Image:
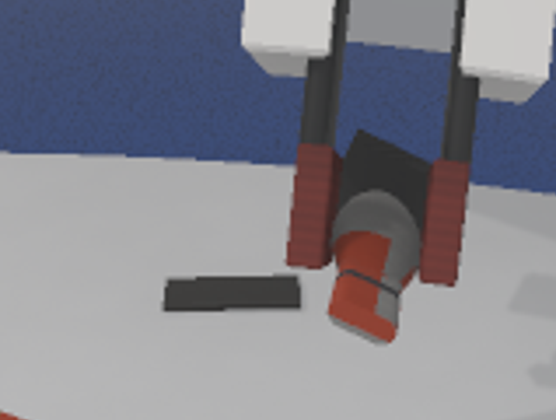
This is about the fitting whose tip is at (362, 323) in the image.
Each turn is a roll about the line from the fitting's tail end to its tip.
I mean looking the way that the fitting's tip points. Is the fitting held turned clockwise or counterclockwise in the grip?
counterclockwise
